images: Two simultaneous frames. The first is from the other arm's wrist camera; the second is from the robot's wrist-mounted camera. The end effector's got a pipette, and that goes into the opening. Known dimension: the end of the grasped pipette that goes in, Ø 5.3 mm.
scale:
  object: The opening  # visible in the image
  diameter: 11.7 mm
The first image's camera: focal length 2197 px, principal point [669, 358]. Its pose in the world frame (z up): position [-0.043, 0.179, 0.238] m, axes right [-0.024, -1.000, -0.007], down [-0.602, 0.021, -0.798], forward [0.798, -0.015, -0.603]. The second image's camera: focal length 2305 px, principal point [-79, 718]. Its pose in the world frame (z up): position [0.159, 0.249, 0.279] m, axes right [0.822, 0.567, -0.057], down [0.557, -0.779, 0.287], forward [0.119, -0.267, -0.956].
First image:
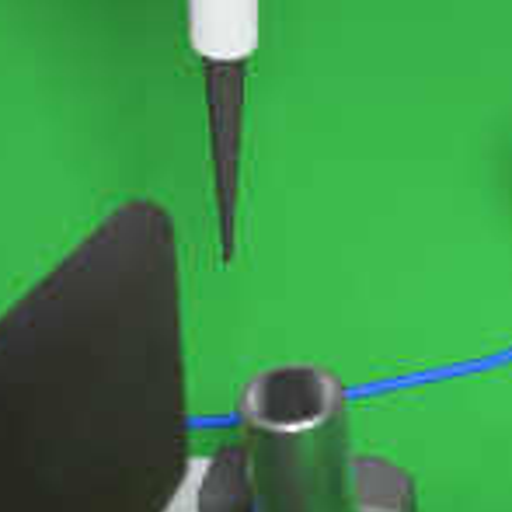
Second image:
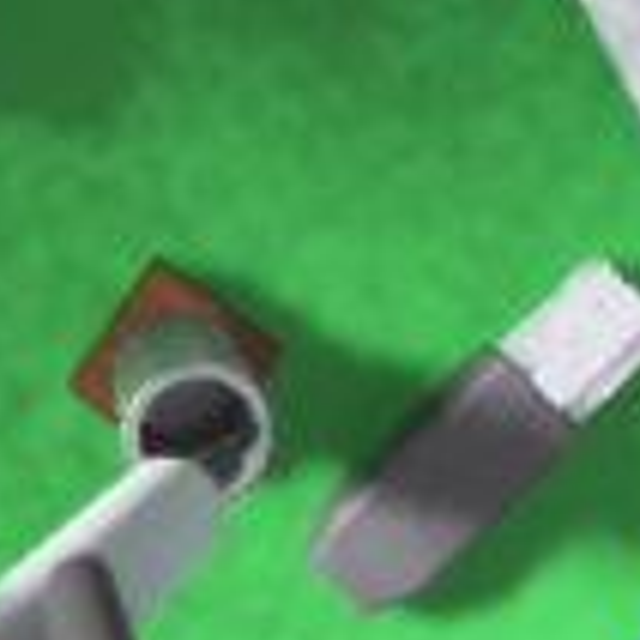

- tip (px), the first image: [227, 259]
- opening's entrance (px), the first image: [290, 394]
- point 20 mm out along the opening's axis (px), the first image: [273, 273]
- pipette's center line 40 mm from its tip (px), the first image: [223, 21]
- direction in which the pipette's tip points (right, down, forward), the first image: [-0.14, 0.66, 0.74]
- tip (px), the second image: [256, 428]
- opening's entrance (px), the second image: [198, 436]
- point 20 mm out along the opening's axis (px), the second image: [211, 474]
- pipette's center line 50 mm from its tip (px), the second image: [133, 547]
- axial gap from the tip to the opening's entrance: 21.9 mm
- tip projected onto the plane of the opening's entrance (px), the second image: [237, 390]
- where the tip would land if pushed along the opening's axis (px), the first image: [248, 393]
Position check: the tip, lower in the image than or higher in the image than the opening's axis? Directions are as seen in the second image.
higher
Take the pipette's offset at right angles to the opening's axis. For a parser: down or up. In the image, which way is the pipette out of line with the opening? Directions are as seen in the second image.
up
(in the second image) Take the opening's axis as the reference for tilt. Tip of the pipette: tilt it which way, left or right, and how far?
14.1° to the left
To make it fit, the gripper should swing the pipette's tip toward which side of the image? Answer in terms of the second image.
Left
